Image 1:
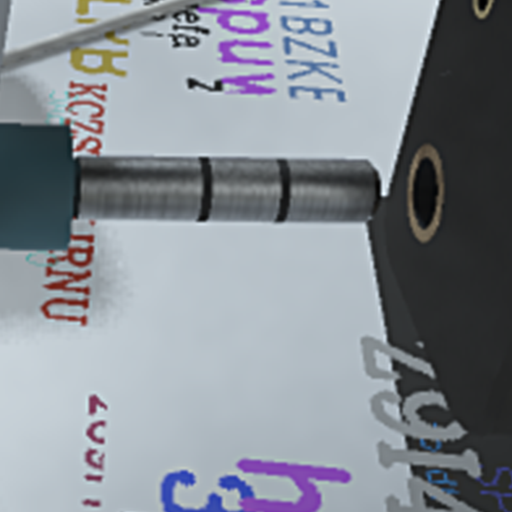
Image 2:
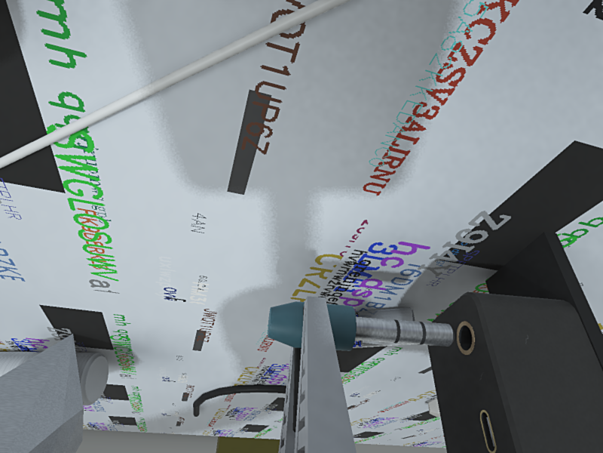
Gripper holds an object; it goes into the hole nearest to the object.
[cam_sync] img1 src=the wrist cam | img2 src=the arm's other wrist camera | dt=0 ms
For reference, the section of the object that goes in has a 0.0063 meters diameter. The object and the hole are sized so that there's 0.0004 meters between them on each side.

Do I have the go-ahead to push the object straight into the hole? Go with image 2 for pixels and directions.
Yes. It's lined up and straight, so slide it straight in.
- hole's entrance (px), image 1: (425, 193)
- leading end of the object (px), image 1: (374, 191)
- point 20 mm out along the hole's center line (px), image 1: (221, 190)
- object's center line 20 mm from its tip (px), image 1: (170, 188)
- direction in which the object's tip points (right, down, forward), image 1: [1.00, 0.01, 0.03]
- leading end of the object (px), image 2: (450, 335)
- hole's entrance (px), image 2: (465, 337)
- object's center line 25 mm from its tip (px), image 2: (367, 329)
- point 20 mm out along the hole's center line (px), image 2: (400, 333)
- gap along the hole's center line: 5 mm
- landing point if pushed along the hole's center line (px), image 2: (466, 336)
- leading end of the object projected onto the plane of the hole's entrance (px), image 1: (423, 192)
